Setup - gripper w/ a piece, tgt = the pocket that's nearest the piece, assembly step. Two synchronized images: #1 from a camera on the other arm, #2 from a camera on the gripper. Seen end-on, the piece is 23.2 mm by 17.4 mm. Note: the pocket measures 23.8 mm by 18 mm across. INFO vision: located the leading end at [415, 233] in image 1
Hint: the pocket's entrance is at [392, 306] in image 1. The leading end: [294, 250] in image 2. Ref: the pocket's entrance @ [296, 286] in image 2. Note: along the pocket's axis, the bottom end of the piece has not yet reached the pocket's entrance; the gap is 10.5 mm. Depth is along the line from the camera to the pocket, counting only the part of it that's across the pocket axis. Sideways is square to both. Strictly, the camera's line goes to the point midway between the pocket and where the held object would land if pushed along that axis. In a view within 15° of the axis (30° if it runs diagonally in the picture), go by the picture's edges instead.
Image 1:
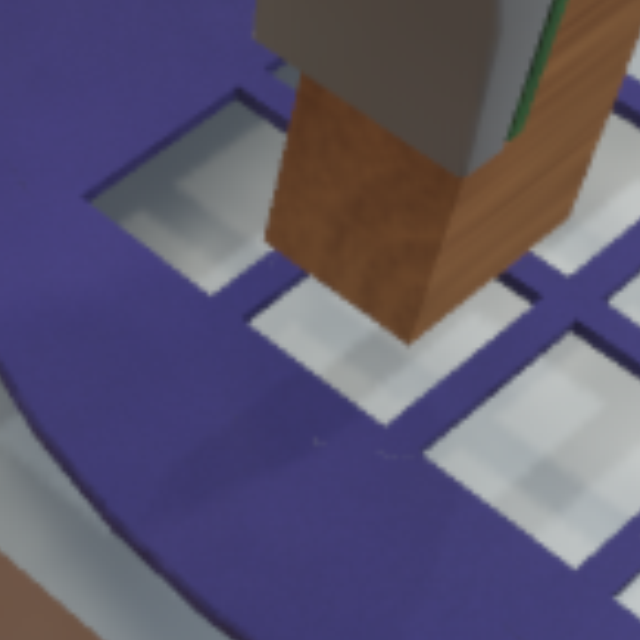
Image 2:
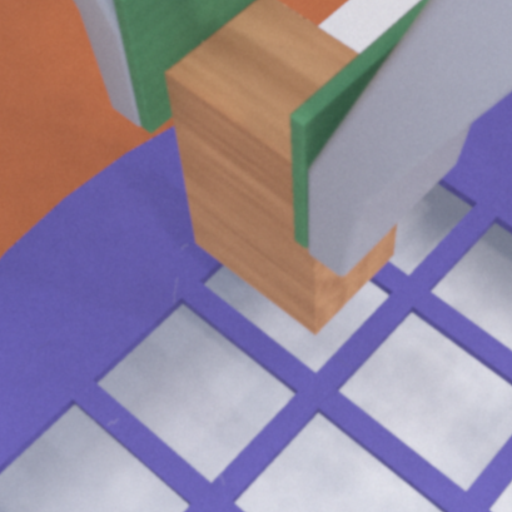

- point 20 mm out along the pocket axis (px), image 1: [437, 160]
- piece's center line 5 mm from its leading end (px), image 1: [426, 195]
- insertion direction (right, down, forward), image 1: [0.02, 0.56, 0.83]
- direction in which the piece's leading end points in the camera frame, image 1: [0.02, 0.56, 0.83]
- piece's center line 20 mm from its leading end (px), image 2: [291, 170]
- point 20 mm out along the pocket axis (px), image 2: [293, 214]
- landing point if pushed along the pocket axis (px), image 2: [296, 286]
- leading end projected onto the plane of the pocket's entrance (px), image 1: [392, 306]
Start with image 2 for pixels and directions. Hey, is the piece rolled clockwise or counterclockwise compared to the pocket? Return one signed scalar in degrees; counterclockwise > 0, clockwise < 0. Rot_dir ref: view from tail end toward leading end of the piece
0.0
